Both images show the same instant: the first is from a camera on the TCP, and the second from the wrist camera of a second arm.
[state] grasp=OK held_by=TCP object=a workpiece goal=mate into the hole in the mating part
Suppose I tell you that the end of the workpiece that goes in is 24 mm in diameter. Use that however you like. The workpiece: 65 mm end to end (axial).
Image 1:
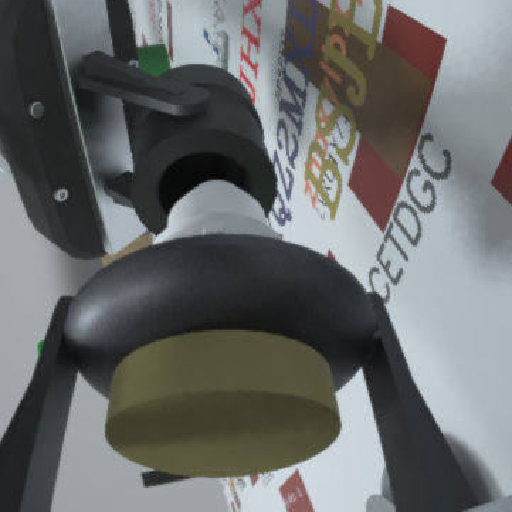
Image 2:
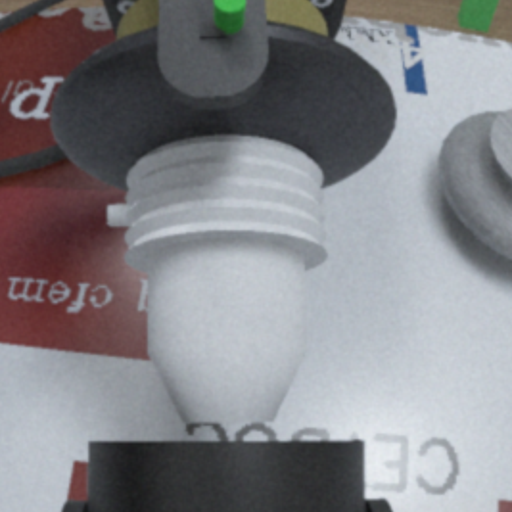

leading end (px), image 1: [216, 201]

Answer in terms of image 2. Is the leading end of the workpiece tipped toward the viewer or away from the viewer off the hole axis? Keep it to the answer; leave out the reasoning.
away

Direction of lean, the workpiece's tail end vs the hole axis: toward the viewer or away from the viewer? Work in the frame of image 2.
toward

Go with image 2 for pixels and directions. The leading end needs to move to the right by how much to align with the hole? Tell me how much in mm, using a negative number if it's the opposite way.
-0.2
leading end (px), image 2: [227, 422]

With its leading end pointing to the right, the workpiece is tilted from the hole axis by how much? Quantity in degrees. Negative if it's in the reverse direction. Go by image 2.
0
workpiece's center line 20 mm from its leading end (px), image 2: [226, 289]
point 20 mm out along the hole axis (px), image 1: [211, 244]
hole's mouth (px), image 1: [204, 194]
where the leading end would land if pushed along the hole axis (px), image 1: [215, 194]
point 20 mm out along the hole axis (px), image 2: [225, 307]

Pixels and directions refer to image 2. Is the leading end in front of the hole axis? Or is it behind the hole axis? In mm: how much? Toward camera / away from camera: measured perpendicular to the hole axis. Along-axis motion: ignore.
2.7 mm behind

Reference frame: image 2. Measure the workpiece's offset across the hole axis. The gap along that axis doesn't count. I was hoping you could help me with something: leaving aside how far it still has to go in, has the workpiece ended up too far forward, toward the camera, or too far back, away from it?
back
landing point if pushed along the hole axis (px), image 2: [228, 443]
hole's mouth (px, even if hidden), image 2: [226, 443]
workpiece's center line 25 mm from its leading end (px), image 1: [218, 269]
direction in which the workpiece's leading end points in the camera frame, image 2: [0.01, 0.99, -0.15]
